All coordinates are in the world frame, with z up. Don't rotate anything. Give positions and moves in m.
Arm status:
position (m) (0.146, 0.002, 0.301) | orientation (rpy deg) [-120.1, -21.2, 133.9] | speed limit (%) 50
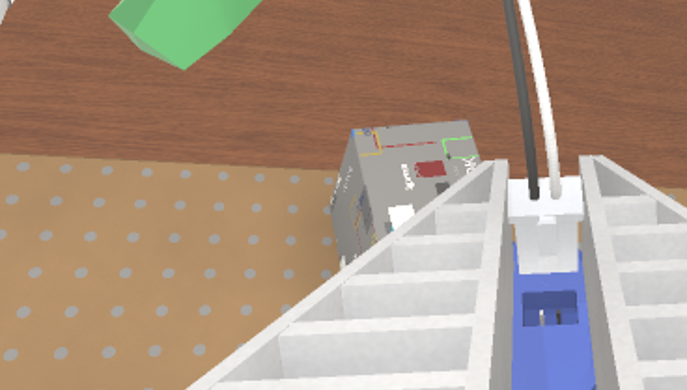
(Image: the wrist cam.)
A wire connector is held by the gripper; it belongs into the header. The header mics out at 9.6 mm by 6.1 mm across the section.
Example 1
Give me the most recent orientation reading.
[-120.1, -21.2, 133.9]

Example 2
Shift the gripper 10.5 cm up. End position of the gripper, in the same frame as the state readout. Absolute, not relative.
(0.146, 0.002, 0.406)
